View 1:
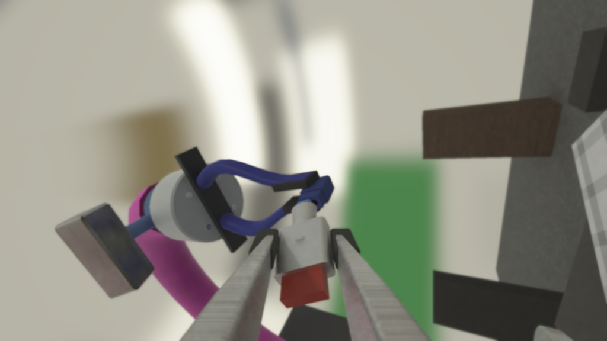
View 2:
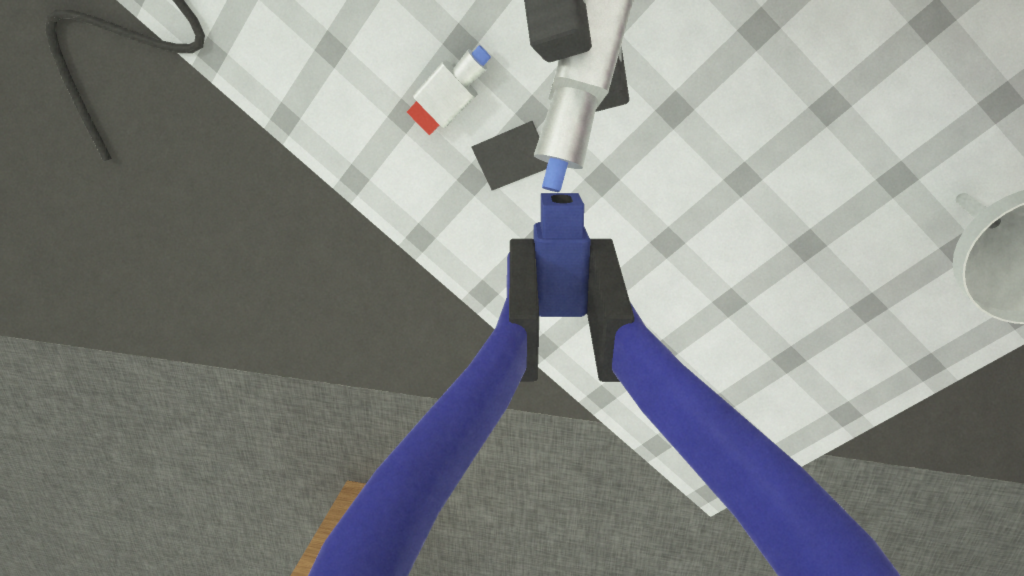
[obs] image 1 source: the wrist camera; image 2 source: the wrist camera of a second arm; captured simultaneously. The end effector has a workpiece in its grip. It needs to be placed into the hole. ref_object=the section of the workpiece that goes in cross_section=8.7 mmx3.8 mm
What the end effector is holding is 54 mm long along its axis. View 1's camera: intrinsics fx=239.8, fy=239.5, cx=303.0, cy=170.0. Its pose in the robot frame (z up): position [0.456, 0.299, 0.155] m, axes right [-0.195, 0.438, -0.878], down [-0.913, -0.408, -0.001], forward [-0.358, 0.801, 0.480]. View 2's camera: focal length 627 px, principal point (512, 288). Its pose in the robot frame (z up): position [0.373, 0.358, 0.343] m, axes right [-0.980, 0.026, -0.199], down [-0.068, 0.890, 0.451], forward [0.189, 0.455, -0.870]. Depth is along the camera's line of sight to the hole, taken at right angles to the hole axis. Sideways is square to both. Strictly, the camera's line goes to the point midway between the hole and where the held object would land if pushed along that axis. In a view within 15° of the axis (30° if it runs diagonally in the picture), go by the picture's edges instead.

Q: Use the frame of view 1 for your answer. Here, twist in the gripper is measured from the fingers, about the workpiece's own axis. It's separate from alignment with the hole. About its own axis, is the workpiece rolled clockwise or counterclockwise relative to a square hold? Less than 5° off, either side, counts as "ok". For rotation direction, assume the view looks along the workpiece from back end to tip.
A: counterclockwise

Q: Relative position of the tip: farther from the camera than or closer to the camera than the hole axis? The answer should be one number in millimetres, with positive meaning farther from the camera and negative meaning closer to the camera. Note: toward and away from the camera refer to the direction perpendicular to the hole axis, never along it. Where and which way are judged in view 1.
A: 0

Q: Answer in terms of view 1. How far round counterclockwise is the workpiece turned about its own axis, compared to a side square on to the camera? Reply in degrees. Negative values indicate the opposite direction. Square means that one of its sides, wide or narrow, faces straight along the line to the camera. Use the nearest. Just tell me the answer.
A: 23

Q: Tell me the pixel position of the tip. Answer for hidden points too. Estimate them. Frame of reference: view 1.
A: (304, 202)

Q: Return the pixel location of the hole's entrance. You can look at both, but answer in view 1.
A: (310, 203)

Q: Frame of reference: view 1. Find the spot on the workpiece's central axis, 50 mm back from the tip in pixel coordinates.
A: (304, 288)

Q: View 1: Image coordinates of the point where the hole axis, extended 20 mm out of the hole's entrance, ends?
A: (298, 224)

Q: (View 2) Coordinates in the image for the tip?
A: (550, 189)

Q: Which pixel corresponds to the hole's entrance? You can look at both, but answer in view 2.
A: (561, 198)

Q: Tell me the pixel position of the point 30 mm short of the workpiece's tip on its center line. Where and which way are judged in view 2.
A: (589, 45)

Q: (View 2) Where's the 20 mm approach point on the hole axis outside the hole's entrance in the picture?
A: (564, 100)

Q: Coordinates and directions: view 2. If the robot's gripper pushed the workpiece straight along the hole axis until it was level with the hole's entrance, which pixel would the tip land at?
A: (550, 200)

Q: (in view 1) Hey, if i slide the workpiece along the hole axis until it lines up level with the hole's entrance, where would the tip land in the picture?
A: (305, 200)

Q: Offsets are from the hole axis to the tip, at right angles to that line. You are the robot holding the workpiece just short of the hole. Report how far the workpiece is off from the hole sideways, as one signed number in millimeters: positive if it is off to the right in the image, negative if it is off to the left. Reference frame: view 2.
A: -2 mm

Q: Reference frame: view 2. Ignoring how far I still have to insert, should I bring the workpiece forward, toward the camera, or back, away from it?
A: I should bring it back.

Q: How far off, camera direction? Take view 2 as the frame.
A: 2 mm too close to the camera.
